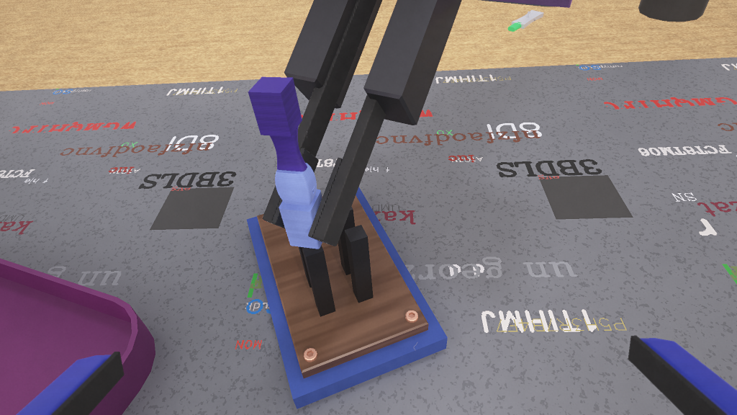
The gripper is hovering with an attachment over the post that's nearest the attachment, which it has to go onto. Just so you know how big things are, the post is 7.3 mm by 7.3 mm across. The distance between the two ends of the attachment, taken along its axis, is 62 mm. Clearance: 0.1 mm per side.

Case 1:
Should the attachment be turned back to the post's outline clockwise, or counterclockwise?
counterclockwise

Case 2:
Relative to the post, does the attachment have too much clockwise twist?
Yes.

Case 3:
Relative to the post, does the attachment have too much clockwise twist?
Yes.

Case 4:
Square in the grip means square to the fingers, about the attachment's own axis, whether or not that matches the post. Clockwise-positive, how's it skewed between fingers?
-14°

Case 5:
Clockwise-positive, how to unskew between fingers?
+14°

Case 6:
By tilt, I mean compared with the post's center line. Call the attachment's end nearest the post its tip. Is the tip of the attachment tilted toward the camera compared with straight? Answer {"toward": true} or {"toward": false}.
{"toward": true}

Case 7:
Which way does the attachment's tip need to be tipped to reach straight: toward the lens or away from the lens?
Away from the lens, by 2°.
